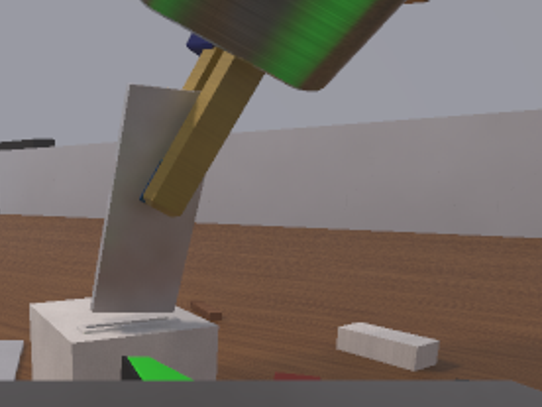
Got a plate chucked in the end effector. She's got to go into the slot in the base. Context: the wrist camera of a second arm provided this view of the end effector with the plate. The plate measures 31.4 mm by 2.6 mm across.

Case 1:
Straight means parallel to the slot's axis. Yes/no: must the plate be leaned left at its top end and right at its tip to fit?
yes
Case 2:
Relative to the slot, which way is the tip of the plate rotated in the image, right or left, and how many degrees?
Left, 10 degrees
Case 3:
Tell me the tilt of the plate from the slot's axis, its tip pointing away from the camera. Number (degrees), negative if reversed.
7
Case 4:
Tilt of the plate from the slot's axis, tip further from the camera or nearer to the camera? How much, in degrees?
further, 7°
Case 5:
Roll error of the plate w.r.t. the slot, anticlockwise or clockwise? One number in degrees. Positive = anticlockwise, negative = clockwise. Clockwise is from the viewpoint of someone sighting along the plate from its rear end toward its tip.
0
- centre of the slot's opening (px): [128, 322]
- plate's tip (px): [132, 311]
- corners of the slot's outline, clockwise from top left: [84, 326], [167, 316], [171, 319], [87, 328]
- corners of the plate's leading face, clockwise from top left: [89, 309], [170, 310], [173, 313], [92, 312]
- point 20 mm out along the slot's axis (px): [128, 267]
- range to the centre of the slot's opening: 20.8 cm
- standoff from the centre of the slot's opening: 4.1 mm
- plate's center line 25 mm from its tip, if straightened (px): [132, 240]
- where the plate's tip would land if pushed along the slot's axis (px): [132, 322]
